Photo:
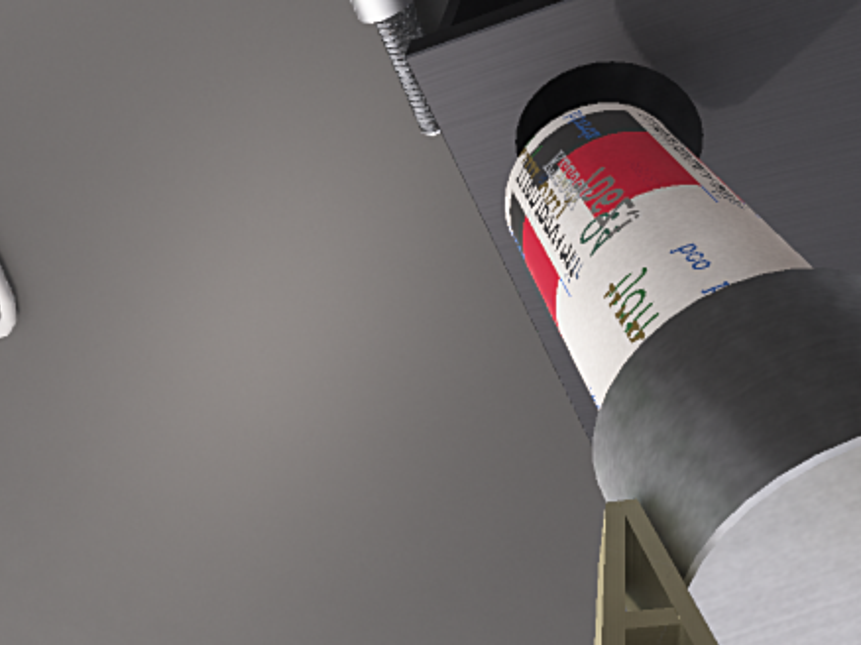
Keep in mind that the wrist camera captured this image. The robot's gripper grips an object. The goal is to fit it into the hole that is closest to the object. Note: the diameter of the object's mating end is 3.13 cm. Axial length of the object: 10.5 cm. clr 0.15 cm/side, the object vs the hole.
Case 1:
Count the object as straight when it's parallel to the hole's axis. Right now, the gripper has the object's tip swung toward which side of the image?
Left
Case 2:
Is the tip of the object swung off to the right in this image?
No.
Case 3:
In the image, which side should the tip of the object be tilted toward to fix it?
Right
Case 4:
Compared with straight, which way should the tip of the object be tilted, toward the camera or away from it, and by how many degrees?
Toward the camera, 19.3°
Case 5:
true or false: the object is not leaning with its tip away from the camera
false
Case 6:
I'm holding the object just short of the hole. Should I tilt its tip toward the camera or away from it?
Toward the camera.
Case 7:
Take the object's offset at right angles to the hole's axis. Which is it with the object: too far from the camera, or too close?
Too close to the camera, 1 mm.
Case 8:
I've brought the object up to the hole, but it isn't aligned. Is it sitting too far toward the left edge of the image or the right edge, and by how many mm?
The left edge, 1 mm
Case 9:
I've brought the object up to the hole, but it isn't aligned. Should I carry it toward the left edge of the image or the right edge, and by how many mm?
The right edge, 1 mm
